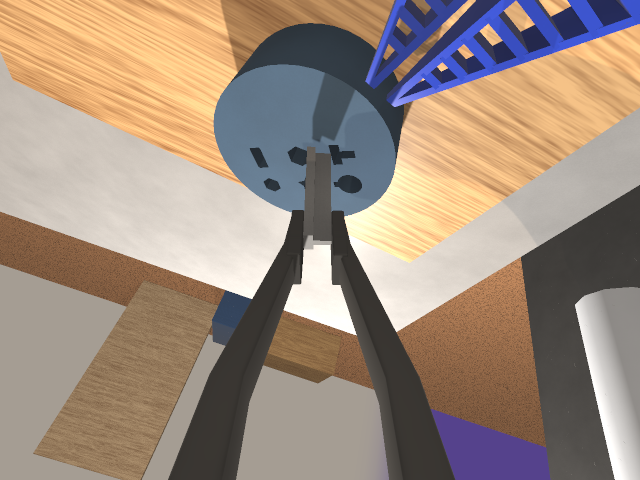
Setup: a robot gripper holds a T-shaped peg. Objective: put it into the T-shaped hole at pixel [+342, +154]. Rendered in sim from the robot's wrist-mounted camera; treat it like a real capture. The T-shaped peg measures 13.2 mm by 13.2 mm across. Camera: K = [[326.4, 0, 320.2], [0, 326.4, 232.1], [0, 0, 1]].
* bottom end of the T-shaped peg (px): [319, 155]
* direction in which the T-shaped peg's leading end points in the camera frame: [0.01, -0.85, 0.53]
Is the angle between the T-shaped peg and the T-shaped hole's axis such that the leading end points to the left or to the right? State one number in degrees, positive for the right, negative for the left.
-14
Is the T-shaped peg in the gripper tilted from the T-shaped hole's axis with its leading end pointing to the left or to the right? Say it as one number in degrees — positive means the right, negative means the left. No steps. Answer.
-14
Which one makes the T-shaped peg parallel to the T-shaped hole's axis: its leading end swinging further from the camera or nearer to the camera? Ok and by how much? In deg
further, 1 degree
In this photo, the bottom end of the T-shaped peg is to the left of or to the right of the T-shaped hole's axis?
left
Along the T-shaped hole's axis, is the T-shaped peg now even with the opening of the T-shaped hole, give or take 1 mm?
no
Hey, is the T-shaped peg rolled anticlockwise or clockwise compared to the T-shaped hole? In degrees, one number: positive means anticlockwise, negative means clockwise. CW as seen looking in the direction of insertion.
-16
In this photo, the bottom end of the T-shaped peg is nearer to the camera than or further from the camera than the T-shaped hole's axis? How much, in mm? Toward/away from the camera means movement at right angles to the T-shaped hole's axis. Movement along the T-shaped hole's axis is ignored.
0 mm
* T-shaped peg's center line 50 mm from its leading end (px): [317, 230]
